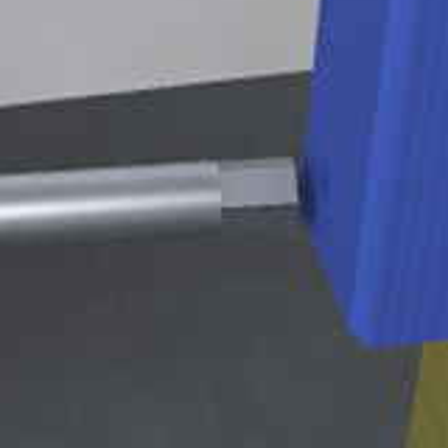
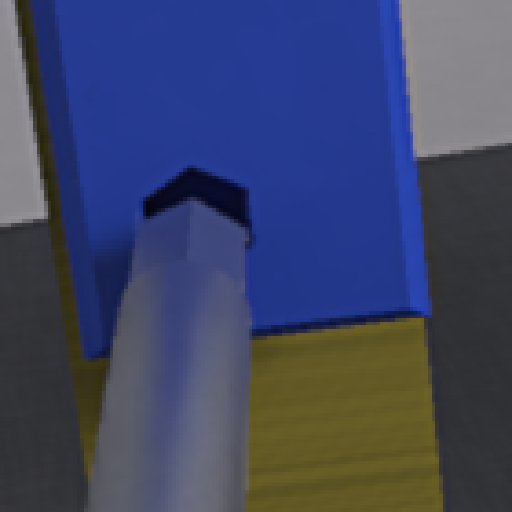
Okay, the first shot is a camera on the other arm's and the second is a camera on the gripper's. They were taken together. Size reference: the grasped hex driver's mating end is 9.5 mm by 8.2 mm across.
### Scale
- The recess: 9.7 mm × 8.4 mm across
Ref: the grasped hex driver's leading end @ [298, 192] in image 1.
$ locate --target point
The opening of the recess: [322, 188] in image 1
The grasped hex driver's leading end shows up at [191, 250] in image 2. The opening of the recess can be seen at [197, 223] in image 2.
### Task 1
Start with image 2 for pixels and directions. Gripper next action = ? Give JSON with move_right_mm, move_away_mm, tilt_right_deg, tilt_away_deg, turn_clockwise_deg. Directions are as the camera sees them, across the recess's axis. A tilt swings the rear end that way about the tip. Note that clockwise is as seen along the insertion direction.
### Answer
{"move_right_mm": 0.8, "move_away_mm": -0.9, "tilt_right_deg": 8, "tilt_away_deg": -4, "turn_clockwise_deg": -8}
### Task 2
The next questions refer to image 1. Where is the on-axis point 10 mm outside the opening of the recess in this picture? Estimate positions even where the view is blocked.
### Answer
[244, 194]
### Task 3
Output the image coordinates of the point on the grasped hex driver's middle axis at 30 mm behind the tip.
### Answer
[59, 208]
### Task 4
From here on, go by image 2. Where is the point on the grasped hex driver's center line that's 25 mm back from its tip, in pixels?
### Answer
[172, 443]
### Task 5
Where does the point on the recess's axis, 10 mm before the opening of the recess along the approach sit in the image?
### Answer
[208, 277]
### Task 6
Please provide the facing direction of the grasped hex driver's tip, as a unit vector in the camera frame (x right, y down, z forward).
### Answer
[0.12, -0.33, 0.94]
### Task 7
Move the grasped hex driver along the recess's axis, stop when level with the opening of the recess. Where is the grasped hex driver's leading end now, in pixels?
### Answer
[189, 235]
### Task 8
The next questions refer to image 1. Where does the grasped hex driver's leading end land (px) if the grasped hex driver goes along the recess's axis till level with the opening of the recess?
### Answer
[319, 191]
